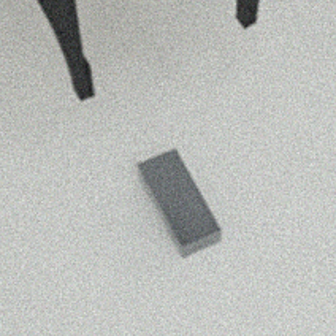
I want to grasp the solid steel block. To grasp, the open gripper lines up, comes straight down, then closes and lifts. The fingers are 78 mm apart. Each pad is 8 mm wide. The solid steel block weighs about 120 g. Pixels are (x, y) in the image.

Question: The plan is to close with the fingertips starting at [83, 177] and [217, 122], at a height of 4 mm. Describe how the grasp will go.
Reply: The fingers miss it, and close on air.
